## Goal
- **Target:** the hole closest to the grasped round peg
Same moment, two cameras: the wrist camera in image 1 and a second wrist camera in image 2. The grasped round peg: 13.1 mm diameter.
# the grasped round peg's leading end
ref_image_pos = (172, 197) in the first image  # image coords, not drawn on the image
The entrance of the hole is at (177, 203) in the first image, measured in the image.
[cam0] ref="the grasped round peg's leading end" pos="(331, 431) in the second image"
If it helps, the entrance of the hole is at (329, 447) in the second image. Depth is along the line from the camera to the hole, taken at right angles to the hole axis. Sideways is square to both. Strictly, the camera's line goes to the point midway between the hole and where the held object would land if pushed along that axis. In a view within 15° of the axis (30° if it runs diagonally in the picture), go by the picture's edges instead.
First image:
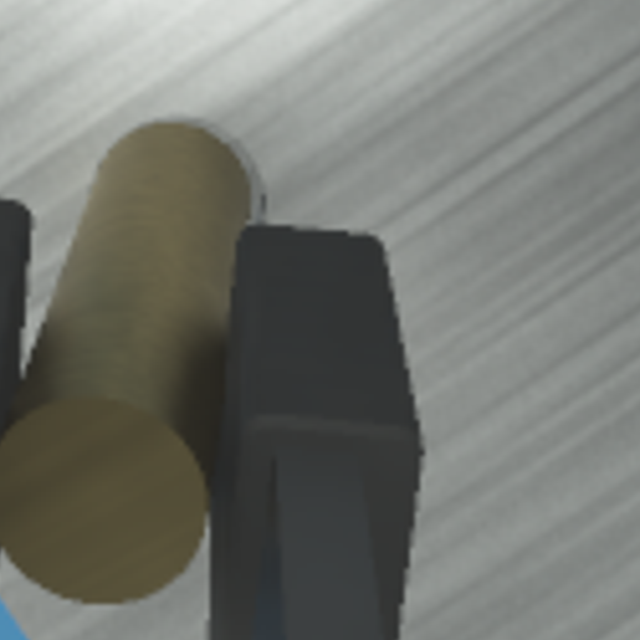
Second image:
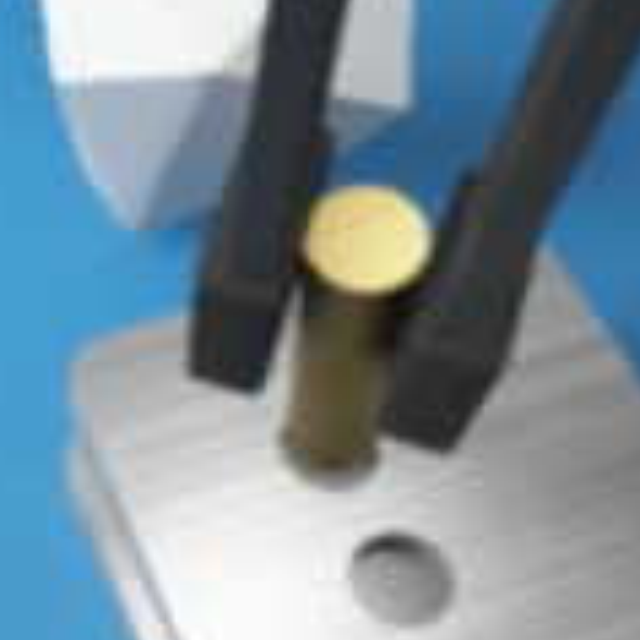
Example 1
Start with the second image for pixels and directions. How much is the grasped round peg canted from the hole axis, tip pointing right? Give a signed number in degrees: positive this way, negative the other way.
+4
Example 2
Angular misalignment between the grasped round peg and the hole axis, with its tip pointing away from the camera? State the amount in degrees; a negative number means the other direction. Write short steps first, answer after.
Tip at (331, 431)
30 mm back along its center line: (350, 320)
If it were straight, that would be at (379, 294)
The difference has a component of 30.8 px closer to the camera
At about 6.43 px/mm, that's 30.8 / 6.43 = 4.8 mm
Its rear end leans asin(4.8 / 30) = 9° that way, so its tip points farther from the camera
Final answer: +9
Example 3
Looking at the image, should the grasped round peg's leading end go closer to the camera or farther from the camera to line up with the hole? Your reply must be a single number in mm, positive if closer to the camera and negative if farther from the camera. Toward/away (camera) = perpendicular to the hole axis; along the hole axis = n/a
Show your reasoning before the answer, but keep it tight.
The second image: tip at (331, 431), hole at (329, 447)
The first image: tip at (172, 197), hole at (177, 203)
Let g be the gap along the axis, d the offset away from the second image's camera, and s the offset to the right in the second image
s ≈ -0.5 mm
In the second image it looks 2.2 mm out along the axis: 0.57 g + 0.82 d = 2.2
In the first image it looks -0.5 mm out along the axis: 0.23 g - 0.96 d + 0.13 s = -0.5
Solving: g = 2.4 mm, d = 1.0 mm
Final answer: +1.0
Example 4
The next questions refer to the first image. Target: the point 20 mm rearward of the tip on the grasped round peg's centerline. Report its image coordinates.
(146, 301)
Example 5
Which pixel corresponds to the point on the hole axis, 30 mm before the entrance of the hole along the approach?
(177, 306)
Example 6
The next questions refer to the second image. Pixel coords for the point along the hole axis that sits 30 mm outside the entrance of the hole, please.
(376, 314)
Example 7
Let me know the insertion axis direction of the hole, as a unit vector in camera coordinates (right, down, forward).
[-0.07, 0.48, 0.87]
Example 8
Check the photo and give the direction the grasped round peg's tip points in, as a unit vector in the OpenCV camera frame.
[0.06, 0.37, 0.93]
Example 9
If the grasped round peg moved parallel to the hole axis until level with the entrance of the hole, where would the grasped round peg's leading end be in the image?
(327, 440)
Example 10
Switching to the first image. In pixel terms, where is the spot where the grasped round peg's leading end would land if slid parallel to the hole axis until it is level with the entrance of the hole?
(172, 190)
